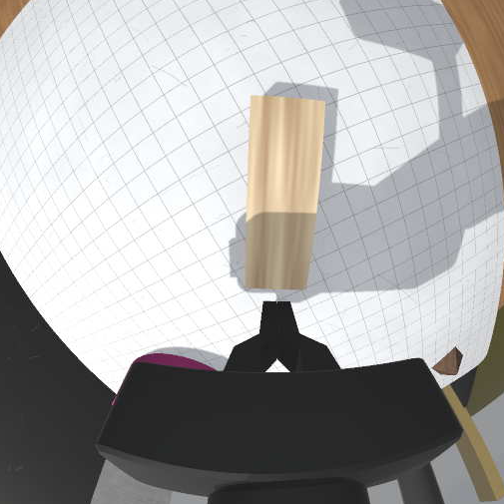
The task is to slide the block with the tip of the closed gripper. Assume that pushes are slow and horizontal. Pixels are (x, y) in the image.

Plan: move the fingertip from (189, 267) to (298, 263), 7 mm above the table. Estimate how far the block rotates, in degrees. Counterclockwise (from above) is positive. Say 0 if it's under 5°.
37
